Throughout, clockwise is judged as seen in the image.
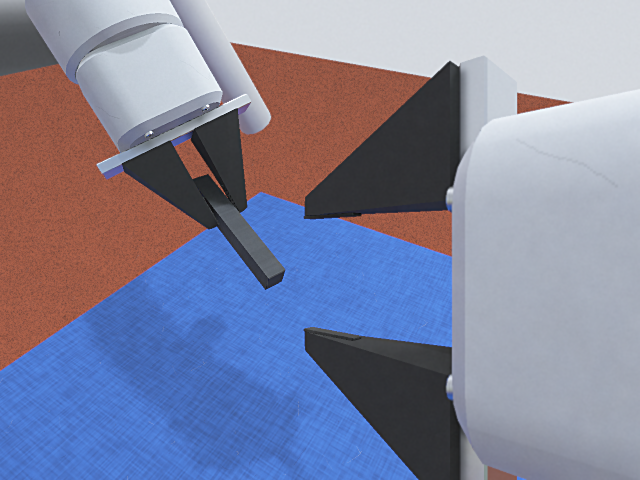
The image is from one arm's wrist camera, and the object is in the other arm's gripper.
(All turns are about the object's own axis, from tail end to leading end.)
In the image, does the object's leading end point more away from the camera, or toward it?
Toward
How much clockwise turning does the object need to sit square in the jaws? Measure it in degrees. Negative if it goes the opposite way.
-15
